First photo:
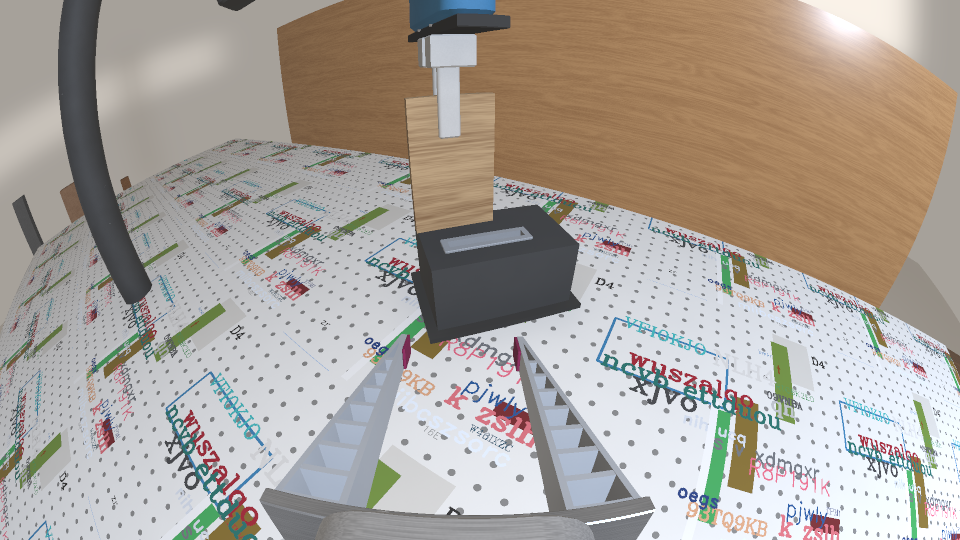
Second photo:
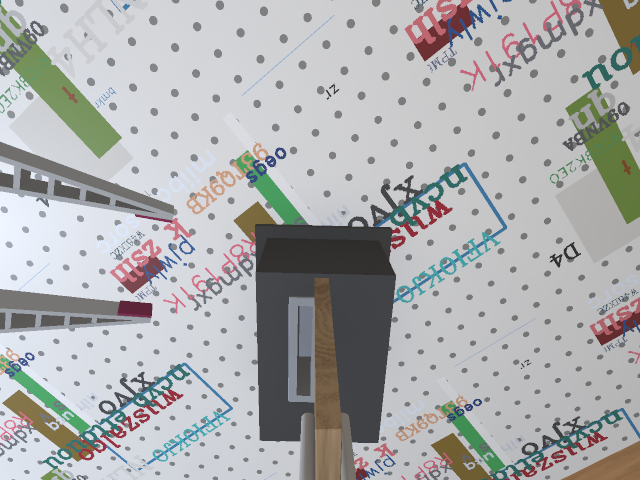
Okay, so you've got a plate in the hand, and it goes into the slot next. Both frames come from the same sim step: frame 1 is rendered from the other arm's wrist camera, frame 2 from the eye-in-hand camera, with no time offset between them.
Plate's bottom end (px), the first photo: (454, 224)
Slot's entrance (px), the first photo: (486, 238)
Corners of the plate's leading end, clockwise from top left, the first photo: (415, 229), (489, 216), (492, 220), (417, 233)
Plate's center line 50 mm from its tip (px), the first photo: (452, 156)
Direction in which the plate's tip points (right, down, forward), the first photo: [0.00, 0.81, 0.58]
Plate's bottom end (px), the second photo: (321, 329)
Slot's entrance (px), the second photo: (304, 352)
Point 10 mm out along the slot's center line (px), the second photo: (304, 364)
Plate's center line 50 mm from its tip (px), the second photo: (323, 401)
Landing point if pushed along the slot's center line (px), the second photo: (320, 318)
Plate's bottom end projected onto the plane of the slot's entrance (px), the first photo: (455, 237)
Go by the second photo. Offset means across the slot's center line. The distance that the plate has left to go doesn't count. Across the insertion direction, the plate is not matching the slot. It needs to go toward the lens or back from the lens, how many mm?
Back from the lens, 21.4 mm.
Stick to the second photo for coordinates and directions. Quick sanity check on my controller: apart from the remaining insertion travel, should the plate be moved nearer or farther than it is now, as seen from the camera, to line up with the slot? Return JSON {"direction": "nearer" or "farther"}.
{"direction": "farther"}
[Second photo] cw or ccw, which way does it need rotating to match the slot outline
cw
